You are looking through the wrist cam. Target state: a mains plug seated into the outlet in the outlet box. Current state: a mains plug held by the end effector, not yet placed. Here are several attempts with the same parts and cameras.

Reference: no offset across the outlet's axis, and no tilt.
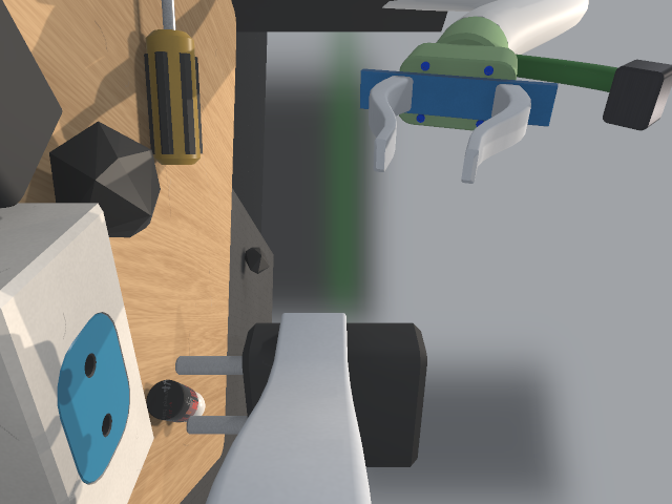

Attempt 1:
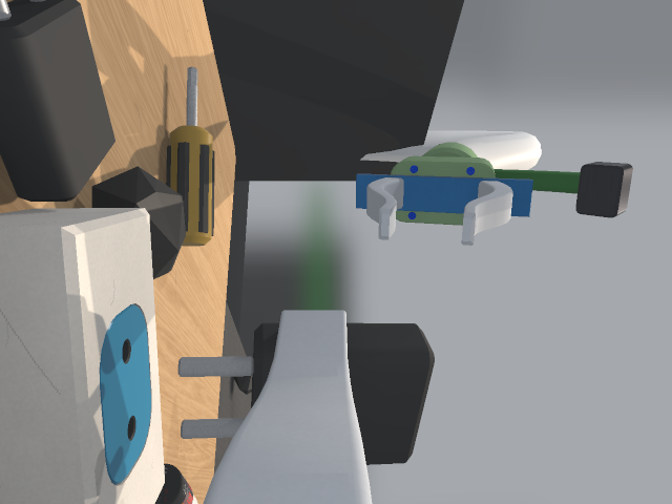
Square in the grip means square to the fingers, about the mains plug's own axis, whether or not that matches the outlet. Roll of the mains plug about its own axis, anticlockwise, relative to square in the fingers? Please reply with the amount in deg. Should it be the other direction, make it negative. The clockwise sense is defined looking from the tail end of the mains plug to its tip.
0
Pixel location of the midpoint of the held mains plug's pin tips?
(180, 399)
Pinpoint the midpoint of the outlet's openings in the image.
(129, 390)
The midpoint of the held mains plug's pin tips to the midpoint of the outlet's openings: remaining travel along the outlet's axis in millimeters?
12.0 mm

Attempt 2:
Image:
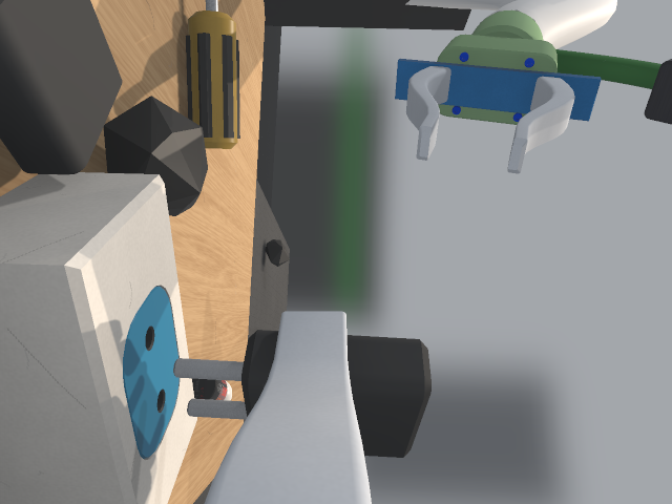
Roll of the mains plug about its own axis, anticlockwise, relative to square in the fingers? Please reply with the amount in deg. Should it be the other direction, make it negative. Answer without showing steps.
19
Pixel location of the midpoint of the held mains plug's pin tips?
(182, 388)
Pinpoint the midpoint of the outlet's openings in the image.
(155, 370)
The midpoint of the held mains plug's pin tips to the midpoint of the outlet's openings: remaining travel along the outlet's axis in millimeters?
5.8 mm

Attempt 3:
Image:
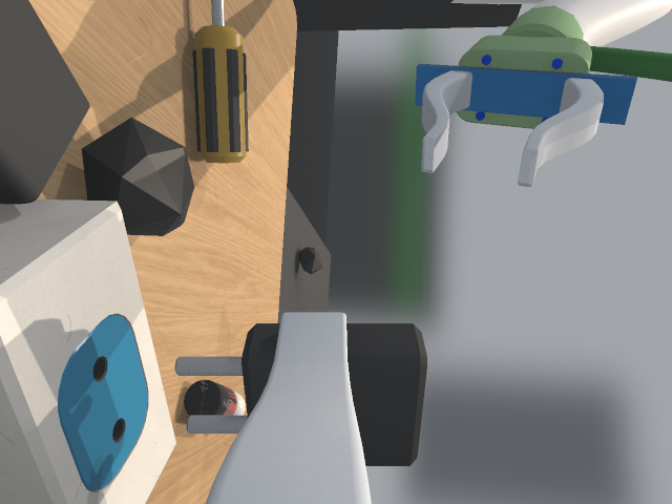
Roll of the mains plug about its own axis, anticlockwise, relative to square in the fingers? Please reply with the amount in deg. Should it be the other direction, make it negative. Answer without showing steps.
1
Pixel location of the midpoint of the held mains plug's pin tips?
(183, 396)
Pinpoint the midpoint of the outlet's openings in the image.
(110, 400)
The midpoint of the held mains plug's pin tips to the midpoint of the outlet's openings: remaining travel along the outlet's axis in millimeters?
15.2 mm

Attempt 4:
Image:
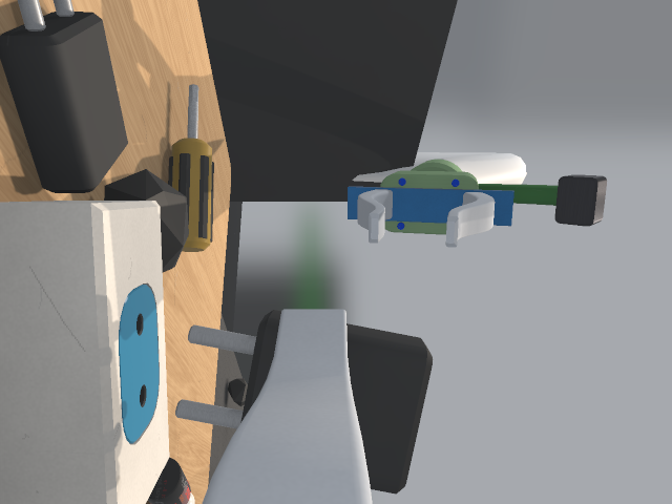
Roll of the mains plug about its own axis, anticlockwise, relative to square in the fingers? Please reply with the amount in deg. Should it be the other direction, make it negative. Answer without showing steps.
-21
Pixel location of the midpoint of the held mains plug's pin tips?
(183, 371)
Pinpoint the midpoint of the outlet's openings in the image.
(141, 360)
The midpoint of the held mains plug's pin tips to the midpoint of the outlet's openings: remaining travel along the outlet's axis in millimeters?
12.7 mm

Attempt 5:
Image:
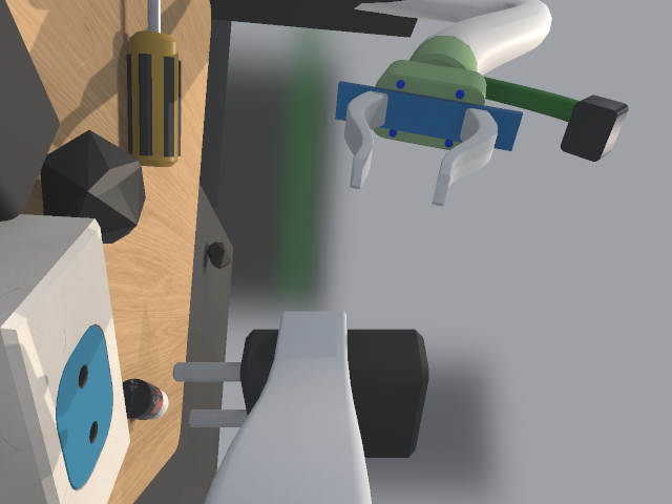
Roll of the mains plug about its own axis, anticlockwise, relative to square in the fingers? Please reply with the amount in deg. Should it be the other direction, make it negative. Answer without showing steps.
12
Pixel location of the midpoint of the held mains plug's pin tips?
(182, 396)
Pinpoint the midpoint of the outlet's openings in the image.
(88, 405)
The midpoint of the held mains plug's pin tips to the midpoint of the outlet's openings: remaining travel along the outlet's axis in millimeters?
24.4 mm

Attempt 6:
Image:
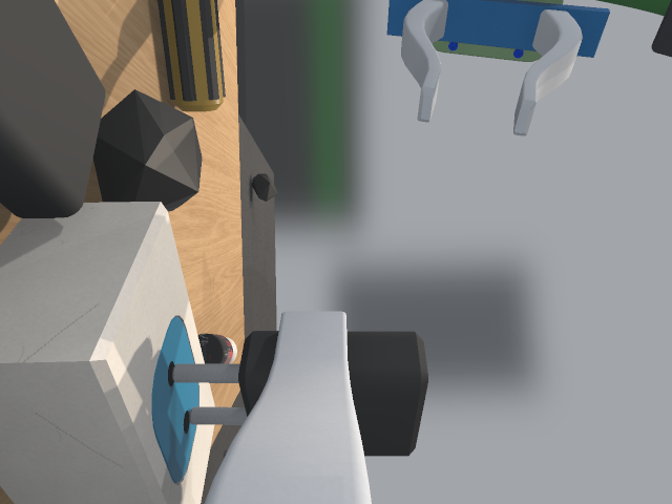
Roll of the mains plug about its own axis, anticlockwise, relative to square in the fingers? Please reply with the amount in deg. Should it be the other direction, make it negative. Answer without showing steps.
15
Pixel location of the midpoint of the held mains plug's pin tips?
(183, 395)
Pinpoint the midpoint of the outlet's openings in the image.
(179, 399)
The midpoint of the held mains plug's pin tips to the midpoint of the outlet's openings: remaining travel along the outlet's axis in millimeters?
0.4 mm

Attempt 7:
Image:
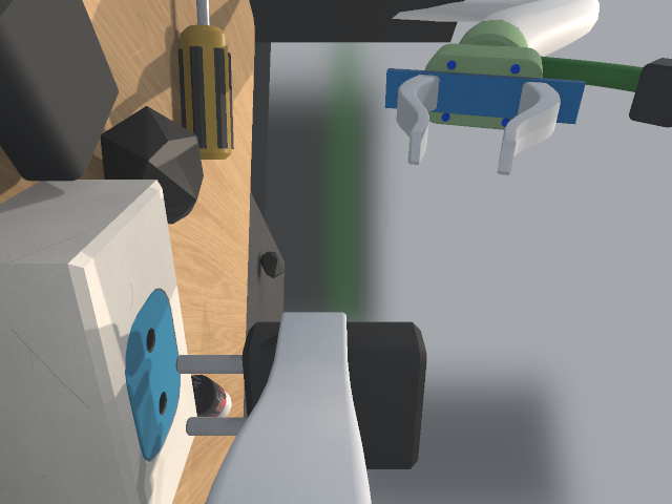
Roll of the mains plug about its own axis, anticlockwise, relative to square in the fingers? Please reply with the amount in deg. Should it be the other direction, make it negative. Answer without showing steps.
-3
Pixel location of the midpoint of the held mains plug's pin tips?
(183, 396)
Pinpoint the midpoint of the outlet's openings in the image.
(157, 372)
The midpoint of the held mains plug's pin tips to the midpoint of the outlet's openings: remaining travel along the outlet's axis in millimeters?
5.9 mm
